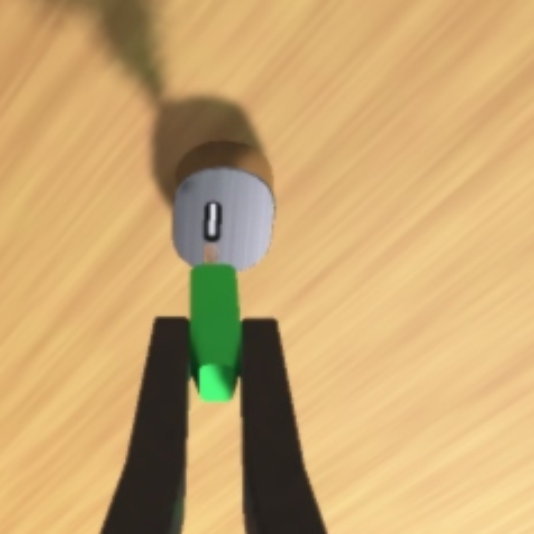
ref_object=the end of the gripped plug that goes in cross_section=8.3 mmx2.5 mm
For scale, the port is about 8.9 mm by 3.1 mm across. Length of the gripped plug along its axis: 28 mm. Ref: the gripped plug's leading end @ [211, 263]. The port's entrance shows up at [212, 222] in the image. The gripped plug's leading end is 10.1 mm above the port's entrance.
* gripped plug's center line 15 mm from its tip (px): [214, 323]
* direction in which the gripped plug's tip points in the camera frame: [0.06, -0.60, 0.79]
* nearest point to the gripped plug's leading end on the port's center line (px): [211, 260]
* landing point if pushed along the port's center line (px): [212, 225]
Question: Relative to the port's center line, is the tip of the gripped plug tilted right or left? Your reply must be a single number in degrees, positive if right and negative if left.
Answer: -2.0
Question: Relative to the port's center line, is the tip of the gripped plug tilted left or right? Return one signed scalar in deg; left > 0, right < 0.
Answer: +2.0
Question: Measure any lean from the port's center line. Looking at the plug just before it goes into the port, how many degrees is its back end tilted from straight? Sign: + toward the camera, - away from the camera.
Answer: +2.8°
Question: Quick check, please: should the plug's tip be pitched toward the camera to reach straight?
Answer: Yes
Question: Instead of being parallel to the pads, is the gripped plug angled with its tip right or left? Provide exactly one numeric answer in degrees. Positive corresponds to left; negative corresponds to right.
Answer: +1.9
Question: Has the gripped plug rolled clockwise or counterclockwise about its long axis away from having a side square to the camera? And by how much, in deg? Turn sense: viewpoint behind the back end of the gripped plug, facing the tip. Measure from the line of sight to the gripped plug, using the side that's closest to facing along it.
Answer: clockwise, 2.1 degrees
